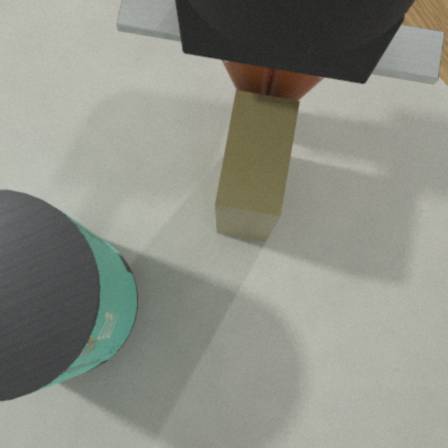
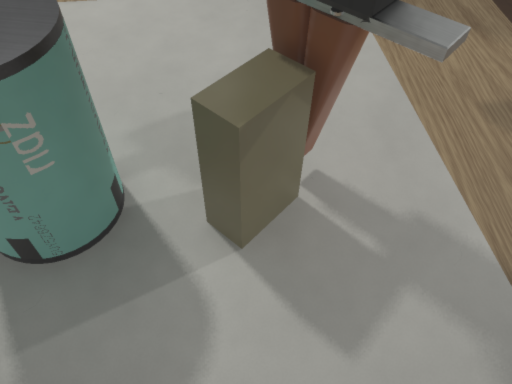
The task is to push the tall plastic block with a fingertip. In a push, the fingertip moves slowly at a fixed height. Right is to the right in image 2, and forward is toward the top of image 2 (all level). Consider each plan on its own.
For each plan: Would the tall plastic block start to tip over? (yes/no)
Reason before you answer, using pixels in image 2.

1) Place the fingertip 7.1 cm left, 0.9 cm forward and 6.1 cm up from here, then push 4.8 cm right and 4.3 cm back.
Center of mass: (254, 156)
Path: (164, 51) to (264, 109)
The push is 7.5 cm up, and the edge of the base is 1.3 cm past the center of mass.
Tipping takes table friction over about 0.2, and most tables have more.
Answer: yes

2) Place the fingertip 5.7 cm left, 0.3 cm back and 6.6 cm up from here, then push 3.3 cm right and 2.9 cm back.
Center of mass: (254, 156)
Path: (190, 59) to (262, 100)
The push is 7.9 cm up, and the edge of the base is 1.3 cm past the center of mass.
Tipping takes table friction over about 0.2, and most tables have more.
Answer: yes
